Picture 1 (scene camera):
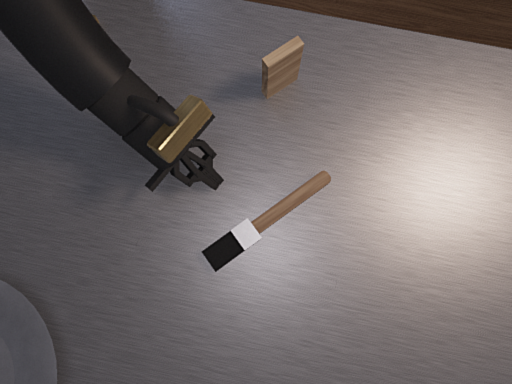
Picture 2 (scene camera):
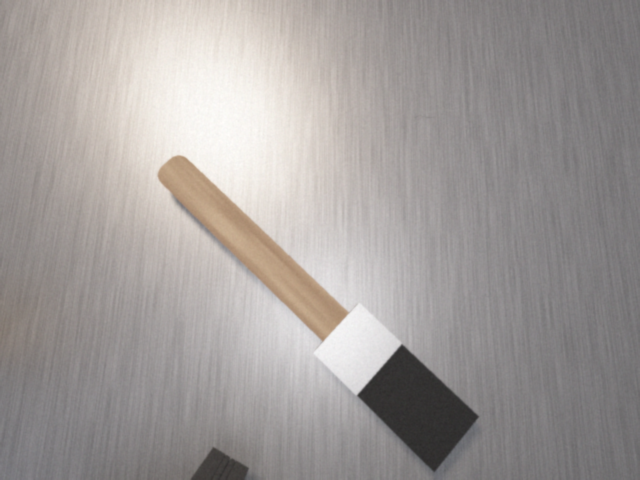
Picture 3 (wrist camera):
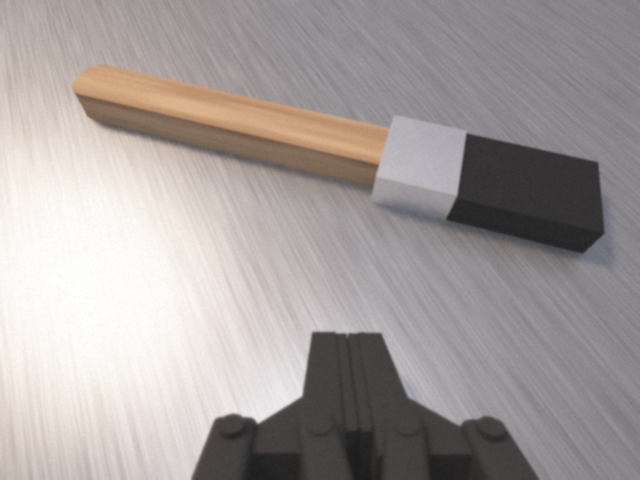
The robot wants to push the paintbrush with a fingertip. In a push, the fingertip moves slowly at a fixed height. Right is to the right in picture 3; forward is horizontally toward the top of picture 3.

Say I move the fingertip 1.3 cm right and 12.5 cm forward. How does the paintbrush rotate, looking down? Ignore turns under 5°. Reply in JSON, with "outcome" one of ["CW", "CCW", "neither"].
{"outcome": "CCW"}

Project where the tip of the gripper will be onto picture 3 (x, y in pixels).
(365, 62)

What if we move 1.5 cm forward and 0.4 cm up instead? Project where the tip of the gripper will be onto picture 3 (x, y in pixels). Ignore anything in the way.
(344, 301)

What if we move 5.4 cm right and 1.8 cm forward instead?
(535, 301)

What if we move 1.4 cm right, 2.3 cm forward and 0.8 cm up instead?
(397, 267)
